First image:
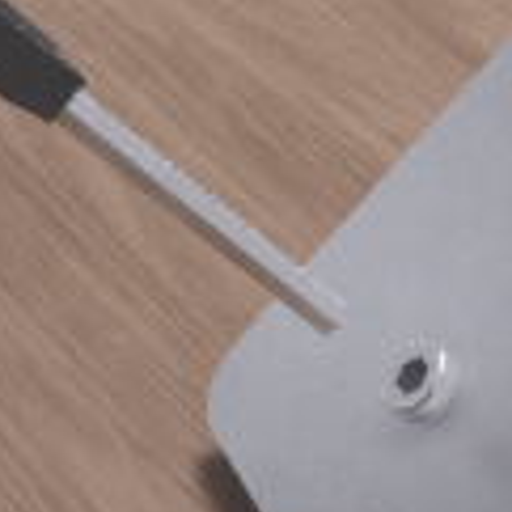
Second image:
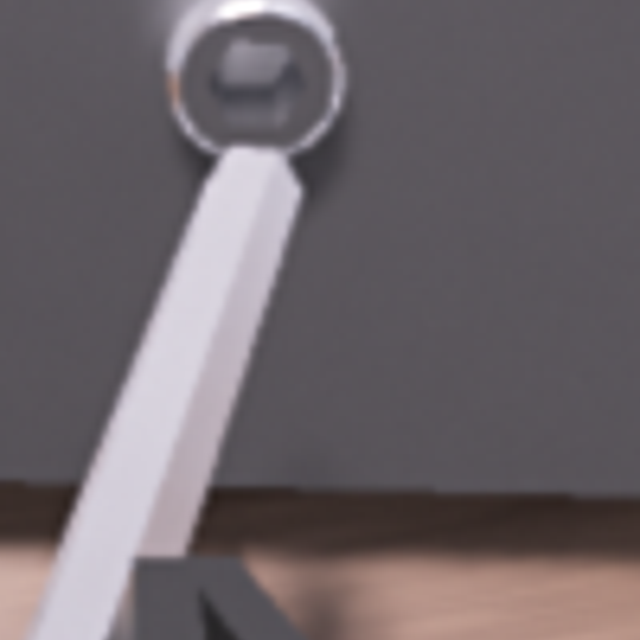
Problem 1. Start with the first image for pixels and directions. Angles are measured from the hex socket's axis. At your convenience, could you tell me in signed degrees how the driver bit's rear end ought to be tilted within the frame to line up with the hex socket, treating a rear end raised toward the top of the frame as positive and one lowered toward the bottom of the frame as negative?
-3.0°
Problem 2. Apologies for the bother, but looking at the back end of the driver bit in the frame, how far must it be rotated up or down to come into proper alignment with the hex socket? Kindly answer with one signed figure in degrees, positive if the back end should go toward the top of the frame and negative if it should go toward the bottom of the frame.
-3.0°
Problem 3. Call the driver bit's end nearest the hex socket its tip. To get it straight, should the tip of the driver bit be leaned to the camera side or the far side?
Lean it 12.3° to the far side.
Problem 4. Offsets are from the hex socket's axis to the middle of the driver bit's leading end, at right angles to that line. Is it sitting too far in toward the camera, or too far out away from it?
Too far out away from it
